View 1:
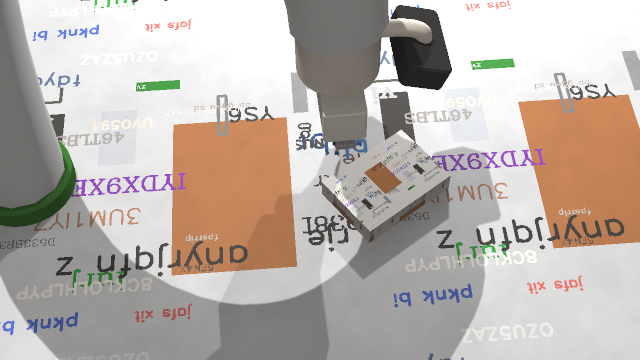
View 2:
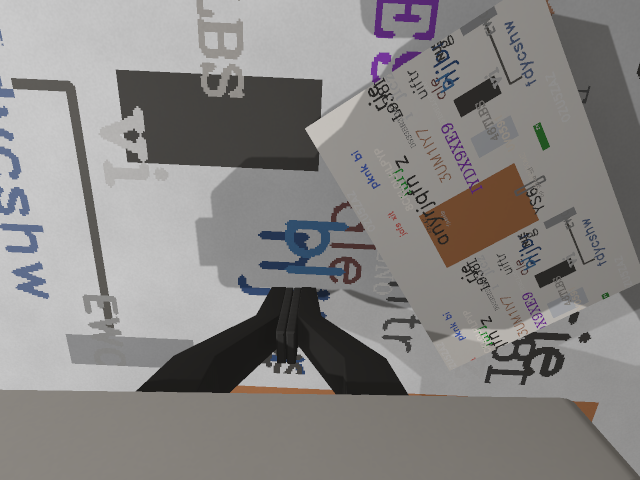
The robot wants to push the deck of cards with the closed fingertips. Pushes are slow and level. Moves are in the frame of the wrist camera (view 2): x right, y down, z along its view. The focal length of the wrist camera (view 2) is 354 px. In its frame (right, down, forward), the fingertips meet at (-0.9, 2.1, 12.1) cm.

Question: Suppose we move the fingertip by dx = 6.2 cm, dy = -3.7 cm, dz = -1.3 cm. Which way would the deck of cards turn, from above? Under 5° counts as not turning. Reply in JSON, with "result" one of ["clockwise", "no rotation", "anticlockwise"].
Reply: {"result": "no rotation"}
